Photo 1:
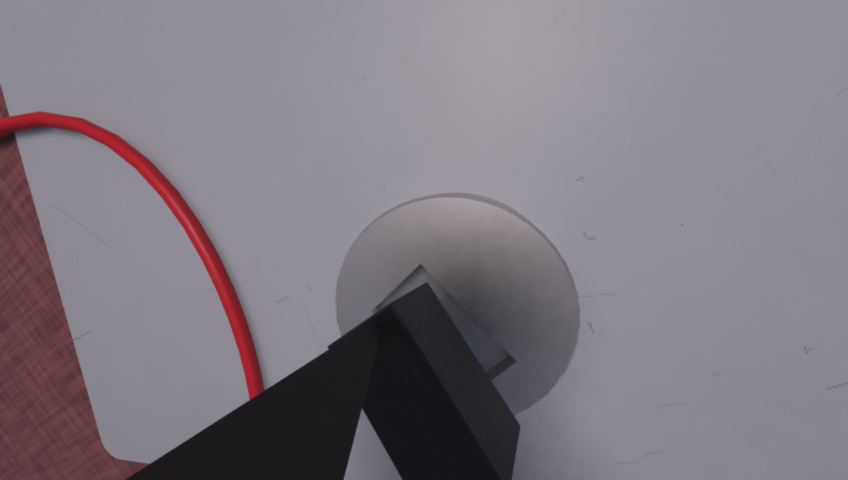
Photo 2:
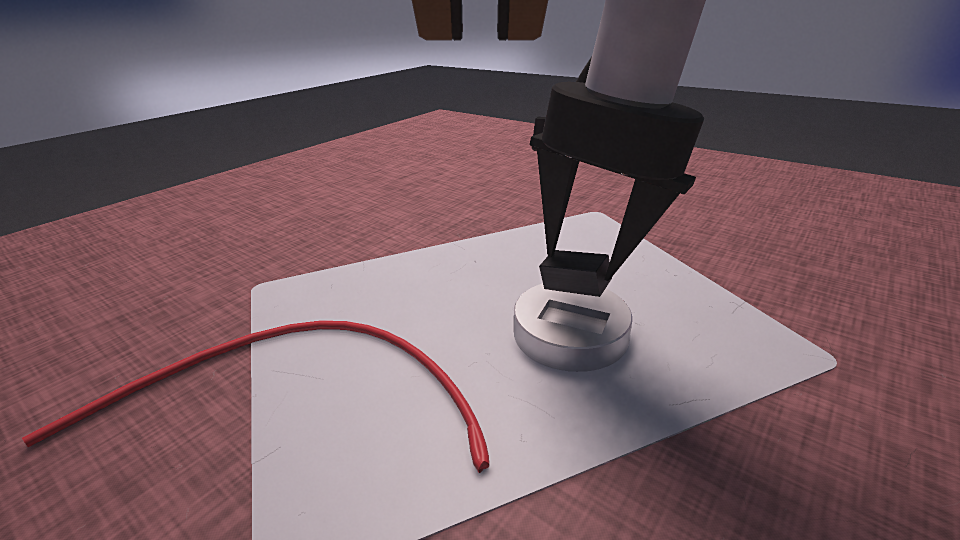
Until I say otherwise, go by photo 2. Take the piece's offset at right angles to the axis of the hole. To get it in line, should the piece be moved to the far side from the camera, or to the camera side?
To the camera side, 4.5 mm.
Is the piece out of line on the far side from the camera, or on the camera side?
On the far side from the camera, 4.5 mm.
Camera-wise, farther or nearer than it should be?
Farther
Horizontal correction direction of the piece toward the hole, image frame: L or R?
L
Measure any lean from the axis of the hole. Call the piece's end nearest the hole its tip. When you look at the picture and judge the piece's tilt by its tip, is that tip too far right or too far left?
The tip is too far right.
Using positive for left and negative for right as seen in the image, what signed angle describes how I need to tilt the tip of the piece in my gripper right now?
12°
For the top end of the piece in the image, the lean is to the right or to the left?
left
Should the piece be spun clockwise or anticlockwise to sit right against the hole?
anticlockwise
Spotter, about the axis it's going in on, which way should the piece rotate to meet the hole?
Counterclockwise
